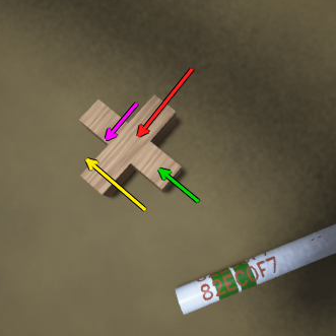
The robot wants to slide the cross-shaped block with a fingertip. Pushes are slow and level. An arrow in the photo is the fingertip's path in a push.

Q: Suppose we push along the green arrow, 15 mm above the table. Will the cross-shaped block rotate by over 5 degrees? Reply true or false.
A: false
